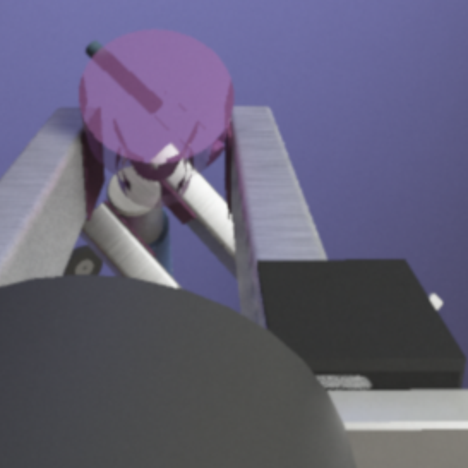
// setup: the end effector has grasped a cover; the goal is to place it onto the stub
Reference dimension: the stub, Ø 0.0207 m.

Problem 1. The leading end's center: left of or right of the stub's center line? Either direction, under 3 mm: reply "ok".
Right
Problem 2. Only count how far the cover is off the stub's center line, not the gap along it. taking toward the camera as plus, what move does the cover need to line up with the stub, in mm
-7.4 mm
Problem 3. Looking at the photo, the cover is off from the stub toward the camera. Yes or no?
Yes
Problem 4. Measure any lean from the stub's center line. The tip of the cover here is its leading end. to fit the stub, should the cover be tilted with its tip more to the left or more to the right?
right
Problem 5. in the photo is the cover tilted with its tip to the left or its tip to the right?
left
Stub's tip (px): (132, 189)
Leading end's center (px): (154, 173)
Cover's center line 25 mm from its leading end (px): (155, 139)
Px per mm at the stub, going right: 2.7
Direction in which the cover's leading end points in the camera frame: [-0.08, 0.44, 0.89]
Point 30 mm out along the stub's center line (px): (126, 156)
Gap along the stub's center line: 28.6 mm
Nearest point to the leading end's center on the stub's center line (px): (126, 157)
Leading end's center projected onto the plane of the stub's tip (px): (157, 203)
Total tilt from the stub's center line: 3.3°
